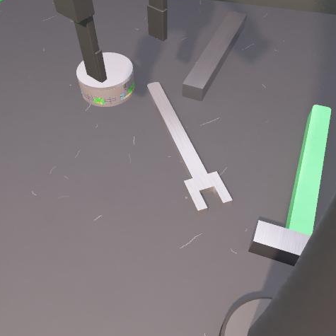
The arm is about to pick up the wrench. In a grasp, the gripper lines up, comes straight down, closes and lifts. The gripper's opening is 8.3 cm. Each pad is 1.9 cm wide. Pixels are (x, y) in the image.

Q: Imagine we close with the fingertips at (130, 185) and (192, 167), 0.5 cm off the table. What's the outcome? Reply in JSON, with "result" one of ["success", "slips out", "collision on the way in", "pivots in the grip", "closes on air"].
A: {"result": "collision on the way in"}
